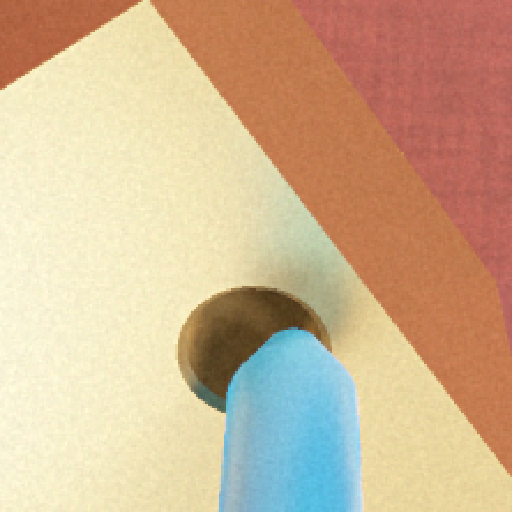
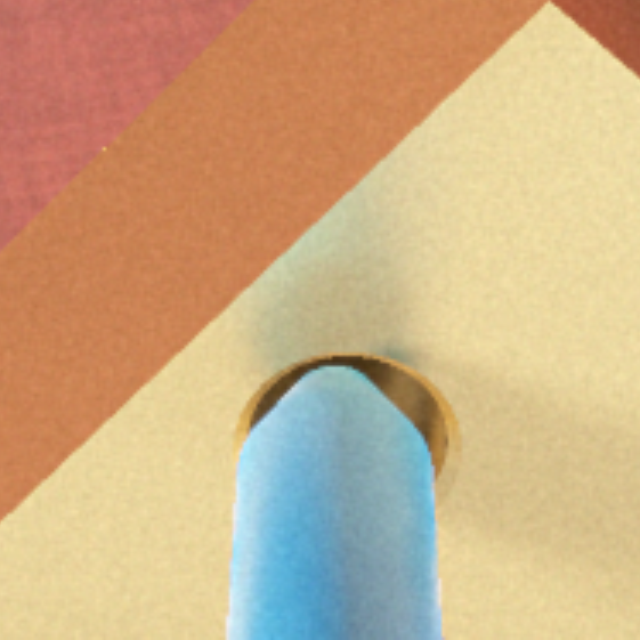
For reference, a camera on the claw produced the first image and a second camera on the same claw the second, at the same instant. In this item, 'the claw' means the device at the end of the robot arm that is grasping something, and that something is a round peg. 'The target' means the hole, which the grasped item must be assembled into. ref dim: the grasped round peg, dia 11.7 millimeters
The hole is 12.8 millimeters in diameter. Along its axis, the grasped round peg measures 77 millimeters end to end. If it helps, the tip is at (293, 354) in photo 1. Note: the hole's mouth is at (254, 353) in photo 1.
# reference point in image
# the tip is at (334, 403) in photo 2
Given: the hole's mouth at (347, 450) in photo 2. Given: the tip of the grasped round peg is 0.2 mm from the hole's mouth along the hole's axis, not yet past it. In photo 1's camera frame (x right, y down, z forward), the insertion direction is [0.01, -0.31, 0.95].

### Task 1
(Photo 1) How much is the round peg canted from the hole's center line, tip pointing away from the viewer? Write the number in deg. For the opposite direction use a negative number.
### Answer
0
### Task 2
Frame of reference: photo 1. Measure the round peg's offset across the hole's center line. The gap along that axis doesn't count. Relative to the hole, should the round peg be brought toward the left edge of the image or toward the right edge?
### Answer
It should be brought toward the left edge.
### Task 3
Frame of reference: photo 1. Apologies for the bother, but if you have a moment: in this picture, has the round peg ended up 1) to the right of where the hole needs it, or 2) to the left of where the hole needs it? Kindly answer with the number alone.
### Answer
1
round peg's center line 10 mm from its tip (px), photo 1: (292, 423)
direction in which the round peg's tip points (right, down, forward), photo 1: [0.01, -0.31, 0.95]
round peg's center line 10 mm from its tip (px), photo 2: (334, 507)
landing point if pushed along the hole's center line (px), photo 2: (334, 402)
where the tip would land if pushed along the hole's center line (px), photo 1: (293, 353)
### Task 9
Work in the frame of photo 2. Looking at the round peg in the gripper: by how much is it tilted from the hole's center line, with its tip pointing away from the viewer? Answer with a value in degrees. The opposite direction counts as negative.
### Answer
0
